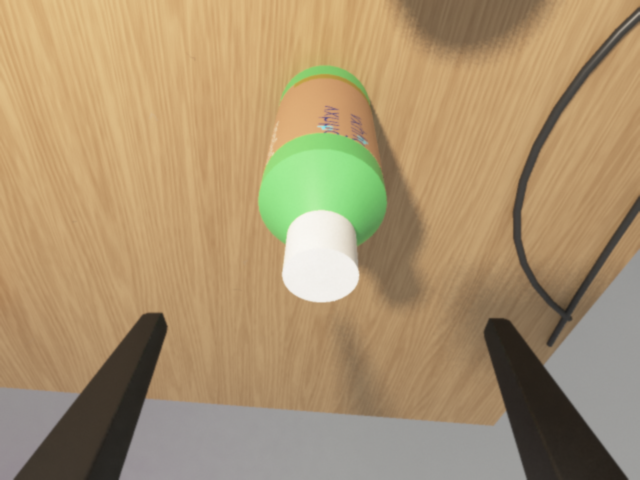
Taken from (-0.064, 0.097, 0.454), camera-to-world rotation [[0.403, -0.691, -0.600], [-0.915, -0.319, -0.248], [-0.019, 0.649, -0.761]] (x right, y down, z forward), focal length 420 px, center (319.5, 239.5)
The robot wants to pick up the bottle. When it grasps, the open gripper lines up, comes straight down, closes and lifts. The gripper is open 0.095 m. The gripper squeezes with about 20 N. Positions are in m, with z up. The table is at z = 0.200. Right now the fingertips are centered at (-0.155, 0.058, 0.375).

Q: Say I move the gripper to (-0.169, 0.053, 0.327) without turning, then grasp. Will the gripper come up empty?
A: No

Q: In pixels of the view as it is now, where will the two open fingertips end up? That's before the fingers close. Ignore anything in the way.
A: (206, 249) and (440, 252)
